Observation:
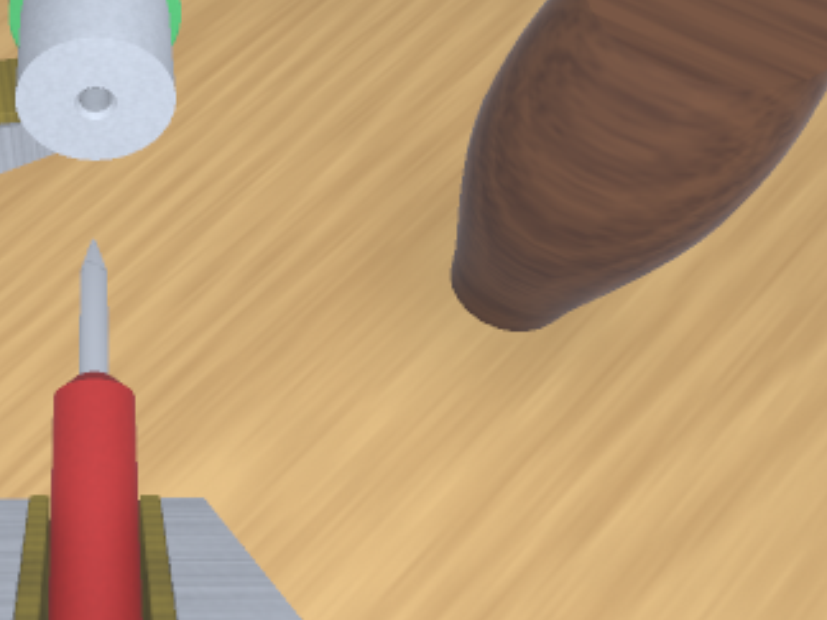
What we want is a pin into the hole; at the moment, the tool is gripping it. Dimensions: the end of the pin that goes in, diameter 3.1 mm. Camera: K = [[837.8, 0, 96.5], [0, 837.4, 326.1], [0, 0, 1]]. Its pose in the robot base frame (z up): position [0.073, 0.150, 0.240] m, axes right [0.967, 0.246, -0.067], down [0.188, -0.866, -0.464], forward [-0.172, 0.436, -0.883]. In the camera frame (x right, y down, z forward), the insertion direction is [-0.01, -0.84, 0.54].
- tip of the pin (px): [93, 240]
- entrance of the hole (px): [95, 103]
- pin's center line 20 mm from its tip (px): [94, 390]
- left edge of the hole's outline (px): [79, 103]
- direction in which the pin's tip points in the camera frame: [-0.01, -0.84, 0.54]
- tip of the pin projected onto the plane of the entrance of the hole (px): [93, 171]
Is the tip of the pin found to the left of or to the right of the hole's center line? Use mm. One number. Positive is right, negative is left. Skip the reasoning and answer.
-0.4
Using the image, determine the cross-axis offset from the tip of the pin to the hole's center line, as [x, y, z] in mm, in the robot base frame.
[0.8, 1.2, 10.9]
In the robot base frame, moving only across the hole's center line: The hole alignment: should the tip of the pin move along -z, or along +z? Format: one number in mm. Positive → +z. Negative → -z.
10.9
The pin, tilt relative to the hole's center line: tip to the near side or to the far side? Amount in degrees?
0.0°
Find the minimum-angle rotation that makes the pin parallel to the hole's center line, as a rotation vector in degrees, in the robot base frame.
[0, 0, 0]
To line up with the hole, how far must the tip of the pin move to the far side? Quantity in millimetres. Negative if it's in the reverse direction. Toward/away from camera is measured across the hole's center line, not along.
-11.0
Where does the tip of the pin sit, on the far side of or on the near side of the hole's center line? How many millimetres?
11.0 mm to the far side
